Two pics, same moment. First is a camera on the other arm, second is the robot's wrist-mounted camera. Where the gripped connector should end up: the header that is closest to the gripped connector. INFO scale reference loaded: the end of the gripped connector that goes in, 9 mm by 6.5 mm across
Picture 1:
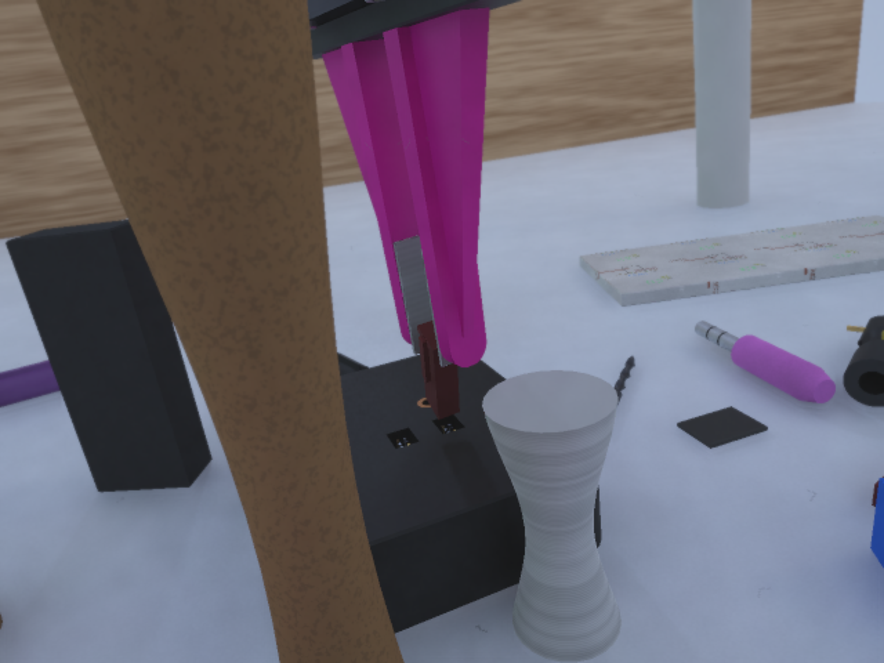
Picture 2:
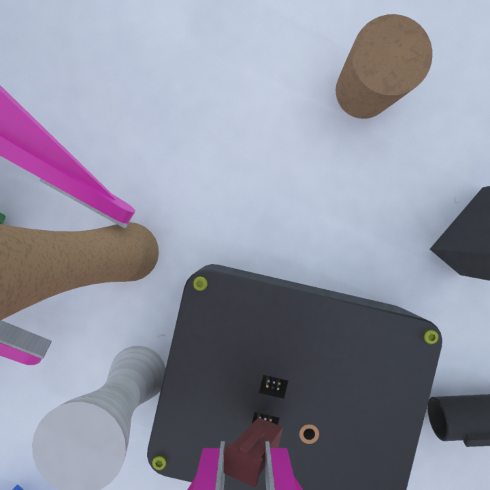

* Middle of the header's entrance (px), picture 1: [448, 423]
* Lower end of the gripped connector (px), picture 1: [442, 405]
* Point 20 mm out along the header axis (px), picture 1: [439, 359]
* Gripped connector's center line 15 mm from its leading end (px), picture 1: [440, 368]
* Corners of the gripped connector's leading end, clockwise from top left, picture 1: [425, 398], [446, 391], [459, 412], [438, 420]
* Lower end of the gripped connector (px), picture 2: [268, 431]
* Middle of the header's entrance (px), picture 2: [264, 423]
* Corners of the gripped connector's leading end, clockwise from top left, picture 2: [258, 417], [283, 426], [279, 445], [254, 435]
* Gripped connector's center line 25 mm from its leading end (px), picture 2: [243, 462]
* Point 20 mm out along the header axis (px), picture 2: [268, 457]
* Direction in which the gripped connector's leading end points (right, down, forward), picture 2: [0.35, 0.12, 0.93]
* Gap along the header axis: 5.6 mm
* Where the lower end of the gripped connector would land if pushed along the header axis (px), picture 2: [267, 422]
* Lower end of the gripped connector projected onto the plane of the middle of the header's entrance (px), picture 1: [445, 423]
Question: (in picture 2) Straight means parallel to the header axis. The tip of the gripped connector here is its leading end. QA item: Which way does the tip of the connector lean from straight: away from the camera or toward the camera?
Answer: The tip leans 10.9° away from the camera.
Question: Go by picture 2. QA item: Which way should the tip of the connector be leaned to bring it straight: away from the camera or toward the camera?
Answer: The tip should be leaned 10.9° toward the camera.
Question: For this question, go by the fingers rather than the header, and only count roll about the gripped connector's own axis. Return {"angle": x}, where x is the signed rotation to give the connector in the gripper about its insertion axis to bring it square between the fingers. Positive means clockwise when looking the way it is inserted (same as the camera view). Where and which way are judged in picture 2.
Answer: {"angle": -13.8}
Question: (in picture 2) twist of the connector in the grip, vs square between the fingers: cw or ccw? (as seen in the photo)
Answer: cw
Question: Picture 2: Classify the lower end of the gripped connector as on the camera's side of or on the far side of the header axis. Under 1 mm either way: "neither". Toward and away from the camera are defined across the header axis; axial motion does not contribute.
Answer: neither
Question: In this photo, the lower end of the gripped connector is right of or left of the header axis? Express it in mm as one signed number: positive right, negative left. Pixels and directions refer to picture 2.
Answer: 1.1
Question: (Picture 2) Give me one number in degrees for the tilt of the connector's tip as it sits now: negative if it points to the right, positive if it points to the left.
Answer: -18.8°
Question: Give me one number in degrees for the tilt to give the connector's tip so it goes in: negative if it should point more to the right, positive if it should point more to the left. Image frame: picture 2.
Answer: +18.8°
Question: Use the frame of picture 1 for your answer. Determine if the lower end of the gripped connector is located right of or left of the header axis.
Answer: Left
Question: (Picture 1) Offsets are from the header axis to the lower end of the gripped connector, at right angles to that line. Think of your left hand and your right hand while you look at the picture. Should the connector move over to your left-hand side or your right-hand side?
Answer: It should move over to the right-hand side.
